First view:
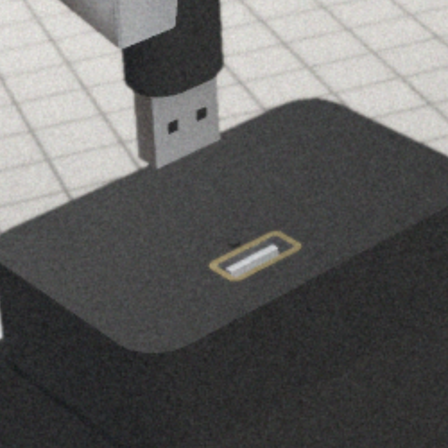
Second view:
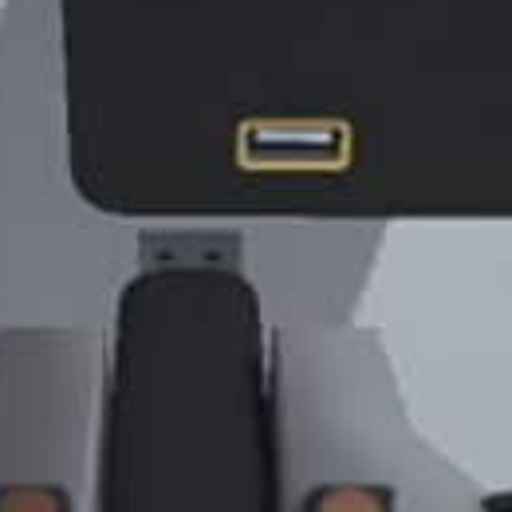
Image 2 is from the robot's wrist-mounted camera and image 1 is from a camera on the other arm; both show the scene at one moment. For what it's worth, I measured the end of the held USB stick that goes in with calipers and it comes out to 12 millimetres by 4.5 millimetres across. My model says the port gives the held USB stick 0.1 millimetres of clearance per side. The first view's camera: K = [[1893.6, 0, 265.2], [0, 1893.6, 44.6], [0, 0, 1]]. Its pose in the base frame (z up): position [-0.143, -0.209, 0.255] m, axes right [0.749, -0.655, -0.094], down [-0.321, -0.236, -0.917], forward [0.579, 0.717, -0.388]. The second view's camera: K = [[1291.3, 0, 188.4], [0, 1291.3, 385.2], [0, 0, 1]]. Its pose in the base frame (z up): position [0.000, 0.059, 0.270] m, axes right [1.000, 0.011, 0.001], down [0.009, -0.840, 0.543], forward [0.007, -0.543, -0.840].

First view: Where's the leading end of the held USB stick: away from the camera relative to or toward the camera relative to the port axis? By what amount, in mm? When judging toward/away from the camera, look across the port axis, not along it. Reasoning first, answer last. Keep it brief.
The first view: tip at (179, 149), port at (255, 255)
The second view: tip at (188, 247), port at (293, 145)
Let g be the gap along the axis, d the offset away from the first view's camera, and s the offset to the right in the first view
s ≈ -10.4 mm
In the first view it looks 15.7 mm out along the axis: 0.84 g + 0.54 d + 0.01 s = 15.7
In the second view it looks 9.6 mm out along the axis: 0.46 g - 0.58 d + 0.67 s = 9.6
Solving: g = 24.6 mm, d = -9.0 mm
Answer: Toward, 9.0 mm
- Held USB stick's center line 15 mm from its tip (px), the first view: (173, 56)
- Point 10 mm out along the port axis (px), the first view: (252, 200)
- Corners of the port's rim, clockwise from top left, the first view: (215, 265), (275, 234), (295, 246), (235, 277)
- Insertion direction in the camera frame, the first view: [0.04, 0.89, 0.44]
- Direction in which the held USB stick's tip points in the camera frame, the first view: [0.04, 0.89, 0.44]
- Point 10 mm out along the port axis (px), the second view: (299, 182)
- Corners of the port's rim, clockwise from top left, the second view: (247, 127), (342, 128), (339, 162), (245, 161)
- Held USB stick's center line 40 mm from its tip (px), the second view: (188, 478)
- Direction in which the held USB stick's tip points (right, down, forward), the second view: [0.00, -0.61, 0.79]
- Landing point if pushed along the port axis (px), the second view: (188, 147)
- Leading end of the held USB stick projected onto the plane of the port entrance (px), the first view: (189, 292)
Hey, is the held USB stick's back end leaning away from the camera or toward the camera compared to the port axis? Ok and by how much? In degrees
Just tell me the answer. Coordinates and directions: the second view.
0°
